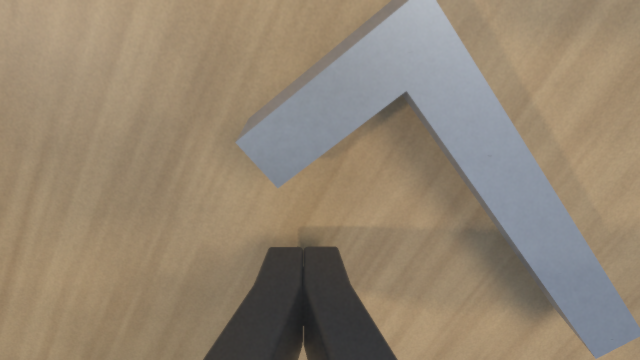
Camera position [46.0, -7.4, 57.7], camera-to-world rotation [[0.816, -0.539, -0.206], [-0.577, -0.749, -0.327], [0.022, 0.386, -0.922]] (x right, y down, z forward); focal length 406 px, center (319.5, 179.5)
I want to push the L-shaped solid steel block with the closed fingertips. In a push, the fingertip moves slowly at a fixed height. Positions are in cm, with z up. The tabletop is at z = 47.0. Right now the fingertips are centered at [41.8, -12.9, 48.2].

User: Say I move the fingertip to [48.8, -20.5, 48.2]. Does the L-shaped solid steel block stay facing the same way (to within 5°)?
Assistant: No.

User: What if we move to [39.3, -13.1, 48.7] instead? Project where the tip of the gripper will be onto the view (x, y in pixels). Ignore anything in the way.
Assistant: [236, 335]
